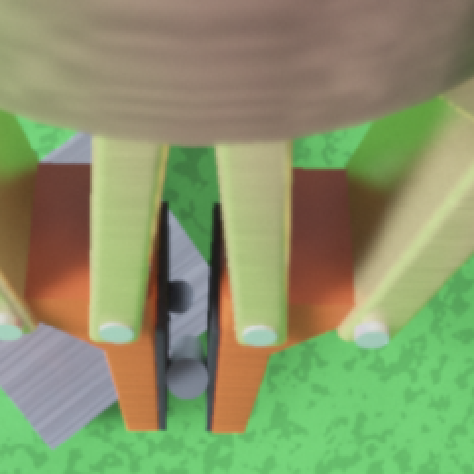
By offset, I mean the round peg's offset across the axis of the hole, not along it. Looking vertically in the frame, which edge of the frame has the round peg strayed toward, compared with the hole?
The bottom edge
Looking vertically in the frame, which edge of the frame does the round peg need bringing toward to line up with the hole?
The top edge
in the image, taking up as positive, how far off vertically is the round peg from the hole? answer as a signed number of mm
-10 mm
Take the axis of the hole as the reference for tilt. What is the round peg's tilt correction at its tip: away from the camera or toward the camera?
The tip needs 15° toward the camera.
